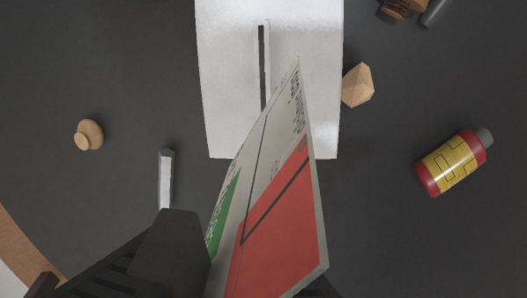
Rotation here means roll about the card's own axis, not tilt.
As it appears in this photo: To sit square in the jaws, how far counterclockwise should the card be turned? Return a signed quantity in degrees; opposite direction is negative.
31

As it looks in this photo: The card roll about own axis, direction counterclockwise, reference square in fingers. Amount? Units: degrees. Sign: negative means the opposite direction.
-31
